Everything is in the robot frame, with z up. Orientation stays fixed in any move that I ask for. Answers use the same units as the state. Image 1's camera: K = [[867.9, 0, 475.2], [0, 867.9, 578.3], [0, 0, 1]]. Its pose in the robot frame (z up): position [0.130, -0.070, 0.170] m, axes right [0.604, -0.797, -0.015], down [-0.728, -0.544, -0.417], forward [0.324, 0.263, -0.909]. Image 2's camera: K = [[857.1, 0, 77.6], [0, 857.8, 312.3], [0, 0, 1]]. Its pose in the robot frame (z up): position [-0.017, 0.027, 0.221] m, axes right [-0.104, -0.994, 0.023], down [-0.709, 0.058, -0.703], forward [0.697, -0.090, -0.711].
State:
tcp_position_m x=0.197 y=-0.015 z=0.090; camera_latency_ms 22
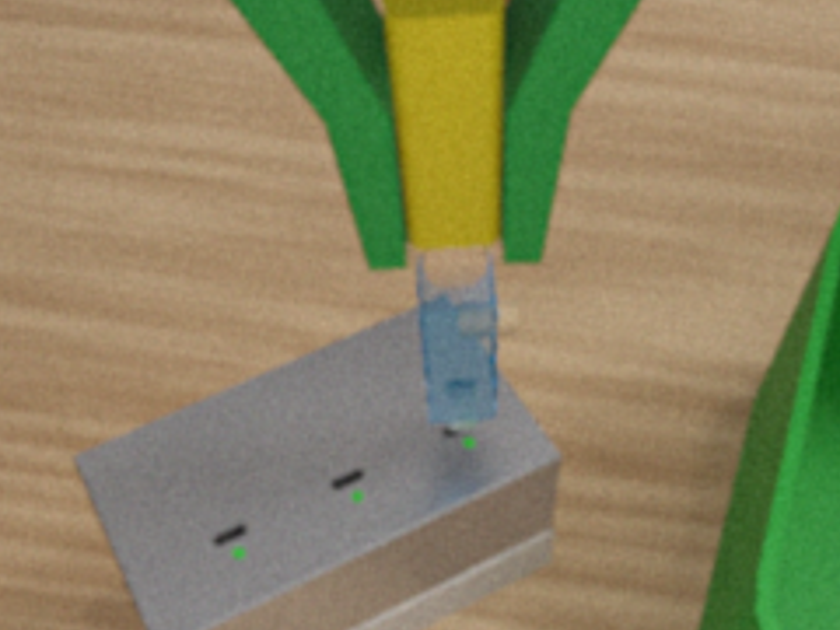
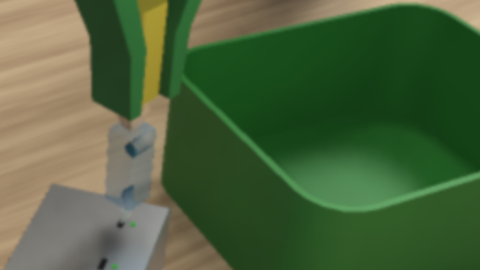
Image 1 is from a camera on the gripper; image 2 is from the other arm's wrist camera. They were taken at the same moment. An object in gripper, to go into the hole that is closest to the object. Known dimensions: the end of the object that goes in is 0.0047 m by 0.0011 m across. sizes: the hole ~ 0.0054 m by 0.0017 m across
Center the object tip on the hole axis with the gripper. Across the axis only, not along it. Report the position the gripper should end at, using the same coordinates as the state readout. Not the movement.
x=0.197 y=-0.014 z=0.090

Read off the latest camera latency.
22 ms
